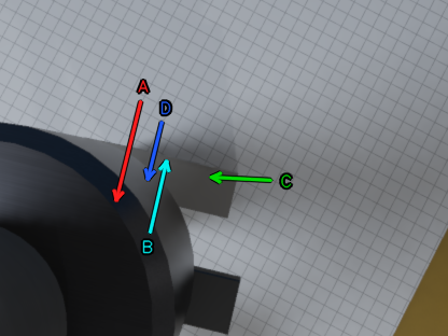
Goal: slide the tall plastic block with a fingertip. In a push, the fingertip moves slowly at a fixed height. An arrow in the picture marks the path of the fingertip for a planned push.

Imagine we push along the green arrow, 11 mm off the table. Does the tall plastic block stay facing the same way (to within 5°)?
Yes.

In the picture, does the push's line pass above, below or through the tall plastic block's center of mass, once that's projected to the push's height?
Through it

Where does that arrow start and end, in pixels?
From [270, 180] to [211, 177]
